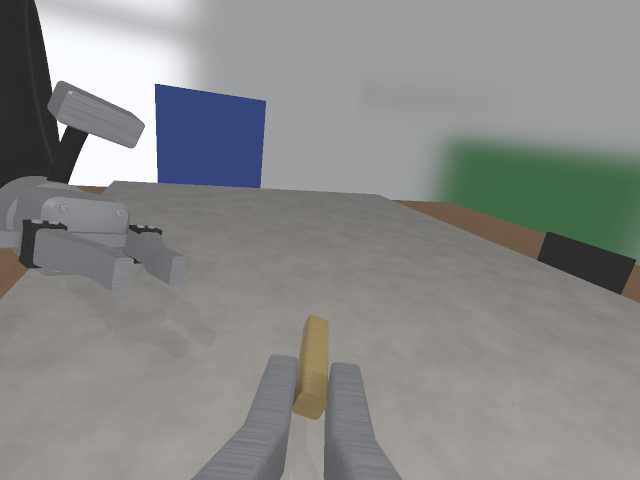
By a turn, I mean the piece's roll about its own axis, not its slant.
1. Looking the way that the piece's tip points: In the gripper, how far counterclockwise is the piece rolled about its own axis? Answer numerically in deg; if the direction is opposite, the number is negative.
-16

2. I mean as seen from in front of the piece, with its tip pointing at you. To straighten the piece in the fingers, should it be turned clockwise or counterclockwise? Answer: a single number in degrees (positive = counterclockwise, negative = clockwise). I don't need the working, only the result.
-16

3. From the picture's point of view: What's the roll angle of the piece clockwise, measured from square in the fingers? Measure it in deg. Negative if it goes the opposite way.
16
